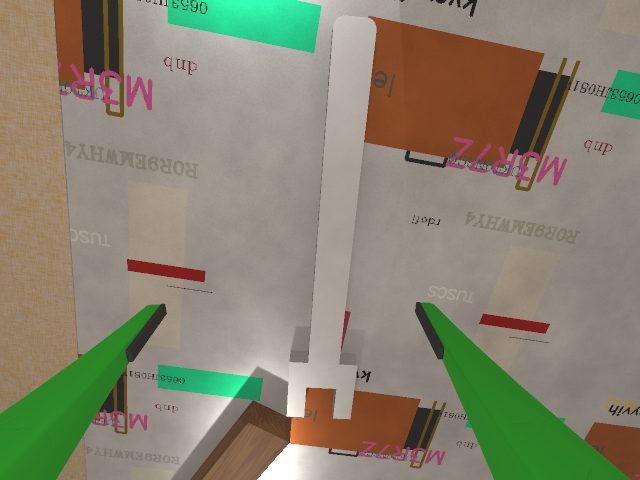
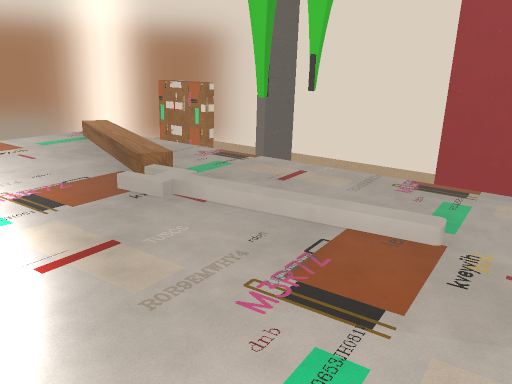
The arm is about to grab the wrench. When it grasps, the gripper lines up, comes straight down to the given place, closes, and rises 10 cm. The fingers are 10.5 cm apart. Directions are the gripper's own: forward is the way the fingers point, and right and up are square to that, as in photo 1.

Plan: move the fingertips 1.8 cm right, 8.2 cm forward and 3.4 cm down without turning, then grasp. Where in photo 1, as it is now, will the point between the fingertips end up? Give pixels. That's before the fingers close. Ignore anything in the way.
(326, 286)

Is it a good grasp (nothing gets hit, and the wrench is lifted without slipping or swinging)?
Yes.
